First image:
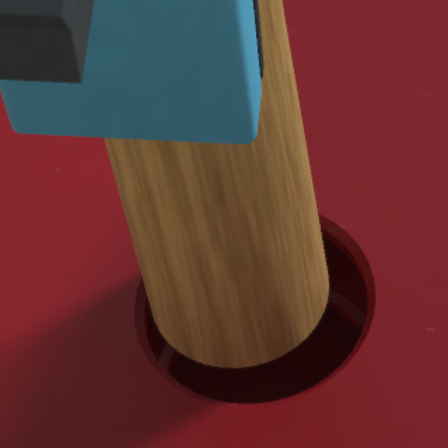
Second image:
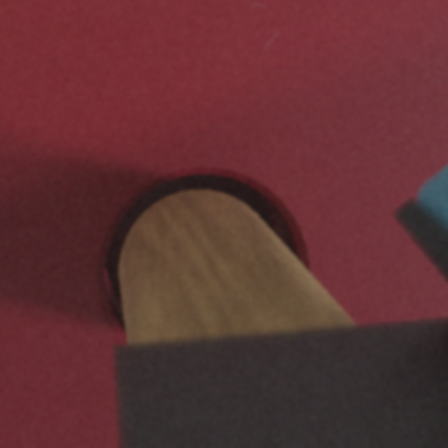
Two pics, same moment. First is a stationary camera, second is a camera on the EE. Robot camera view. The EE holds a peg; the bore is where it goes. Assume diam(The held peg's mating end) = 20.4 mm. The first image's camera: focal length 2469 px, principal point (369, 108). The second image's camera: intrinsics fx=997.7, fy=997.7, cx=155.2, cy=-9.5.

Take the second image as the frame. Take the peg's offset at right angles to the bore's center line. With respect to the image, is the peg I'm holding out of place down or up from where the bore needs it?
up

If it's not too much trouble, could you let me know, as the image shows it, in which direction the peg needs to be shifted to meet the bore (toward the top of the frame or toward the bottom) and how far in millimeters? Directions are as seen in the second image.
Toward the bottom of the frame, 1.1 mm

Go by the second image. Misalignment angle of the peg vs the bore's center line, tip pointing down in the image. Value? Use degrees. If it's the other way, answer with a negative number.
0
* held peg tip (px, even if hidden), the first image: (241, 300)
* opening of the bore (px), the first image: (254, 301)
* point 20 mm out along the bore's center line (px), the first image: (232, 200)
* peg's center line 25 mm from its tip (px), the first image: (213, 172)
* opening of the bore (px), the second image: (204, 274)
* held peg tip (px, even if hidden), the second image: (197, 266)
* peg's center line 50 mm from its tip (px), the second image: (265, 416)
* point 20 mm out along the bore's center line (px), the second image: (225, 319)
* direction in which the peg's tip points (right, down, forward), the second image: [-0.07, 0.04, 1.00]
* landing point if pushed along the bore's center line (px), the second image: (197, 266)
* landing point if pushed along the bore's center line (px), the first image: (242, 301)

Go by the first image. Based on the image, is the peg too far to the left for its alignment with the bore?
Yes
